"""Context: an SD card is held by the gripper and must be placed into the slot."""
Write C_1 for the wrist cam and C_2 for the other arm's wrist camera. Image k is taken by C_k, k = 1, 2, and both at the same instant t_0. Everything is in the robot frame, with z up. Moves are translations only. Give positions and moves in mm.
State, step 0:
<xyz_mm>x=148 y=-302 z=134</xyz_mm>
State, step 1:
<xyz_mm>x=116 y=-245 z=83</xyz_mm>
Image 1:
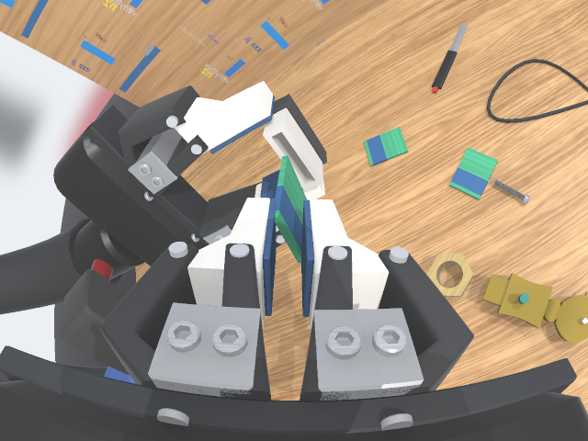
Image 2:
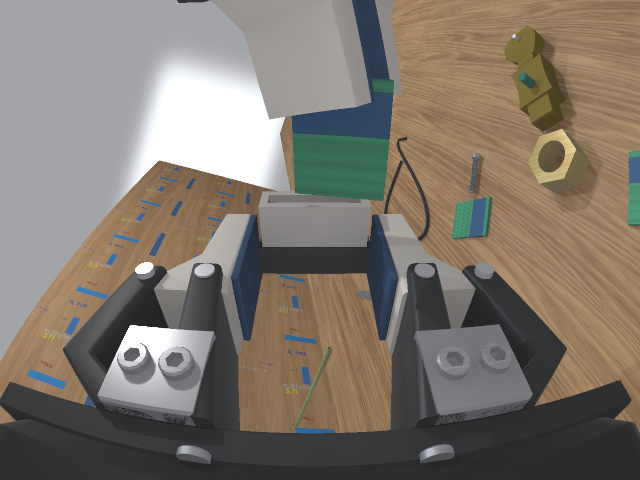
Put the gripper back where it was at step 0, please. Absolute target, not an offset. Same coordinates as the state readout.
x=148 y=-302 z=134
